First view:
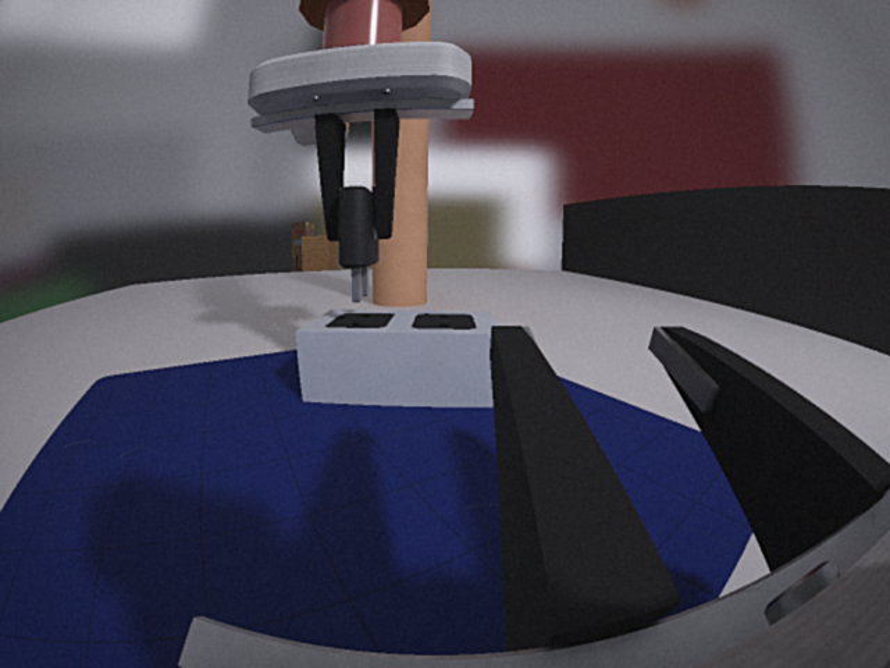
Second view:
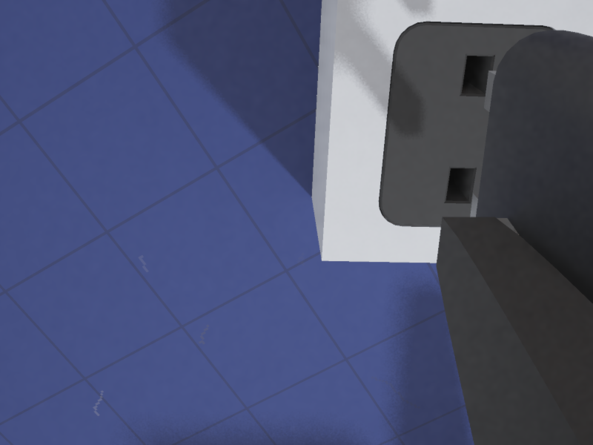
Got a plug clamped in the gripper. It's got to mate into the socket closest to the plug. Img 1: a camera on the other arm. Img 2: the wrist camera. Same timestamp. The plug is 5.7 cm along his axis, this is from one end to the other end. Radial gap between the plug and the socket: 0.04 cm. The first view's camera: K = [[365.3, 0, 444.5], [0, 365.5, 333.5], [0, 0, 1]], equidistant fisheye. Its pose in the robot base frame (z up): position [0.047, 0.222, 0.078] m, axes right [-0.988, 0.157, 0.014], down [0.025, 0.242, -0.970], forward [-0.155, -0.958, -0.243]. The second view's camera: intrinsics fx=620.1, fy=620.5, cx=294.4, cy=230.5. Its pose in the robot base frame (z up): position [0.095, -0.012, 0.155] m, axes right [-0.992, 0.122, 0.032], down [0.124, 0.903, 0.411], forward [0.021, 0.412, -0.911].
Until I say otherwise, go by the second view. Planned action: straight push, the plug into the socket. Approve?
Not yet. Twist the plug 2 degrees clockwise, as seen from its tail end. Then push it straight in.

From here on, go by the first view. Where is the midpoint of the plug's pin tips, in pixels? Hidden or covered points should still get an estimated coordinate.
(361, 298)

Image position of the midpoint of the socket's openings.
(361, 319)

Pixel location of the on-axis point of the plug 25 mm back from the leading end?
(360, 252)

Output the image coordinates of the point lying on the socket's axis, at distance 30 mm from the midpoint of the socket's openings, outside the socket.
(360, 264)

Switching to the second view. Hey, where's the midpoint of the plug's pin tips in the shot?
(488, 150)

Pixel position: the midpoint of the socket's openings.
(468, 132)

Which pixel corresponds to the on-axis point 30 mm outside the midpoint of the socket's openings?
(525, 185)

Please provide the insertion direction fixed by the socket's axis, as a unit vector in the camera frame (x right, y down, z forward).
[-0.03, -0.41, 0.91]

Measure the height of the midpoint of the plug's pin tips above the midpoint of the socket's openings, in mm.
11.8

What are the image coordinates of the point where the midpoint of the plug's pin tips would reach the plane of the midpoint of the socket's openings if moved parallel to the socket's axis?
(469, 133)

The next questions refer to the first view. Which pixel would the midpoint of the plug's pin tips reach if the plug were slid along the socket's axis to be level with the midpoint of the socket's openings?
(361, 319)
